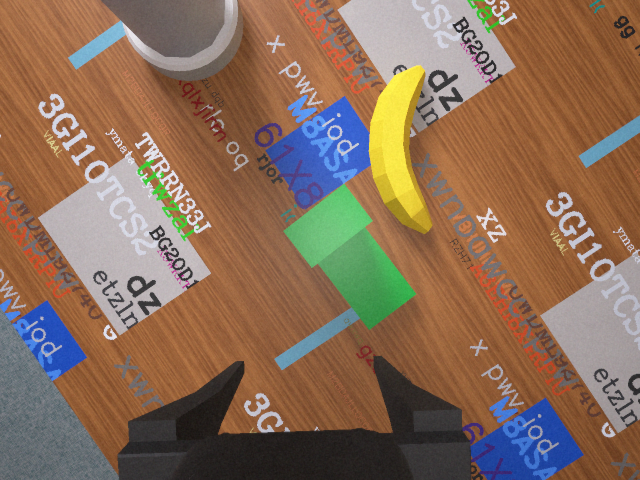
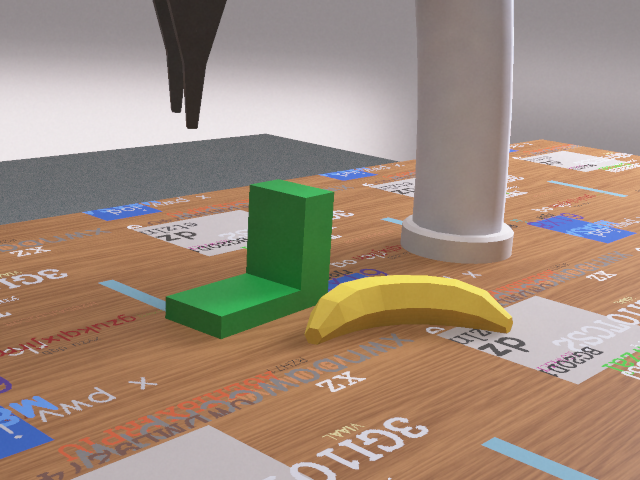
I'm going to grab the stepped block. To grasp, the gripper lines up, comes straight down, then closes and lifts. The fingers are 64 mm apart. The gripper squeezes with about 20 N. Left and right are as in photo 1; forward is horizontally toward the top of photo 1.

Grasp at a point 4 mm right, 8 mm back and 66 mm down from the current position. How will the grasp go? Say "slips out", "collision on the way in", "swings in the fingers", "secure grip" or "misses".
misses
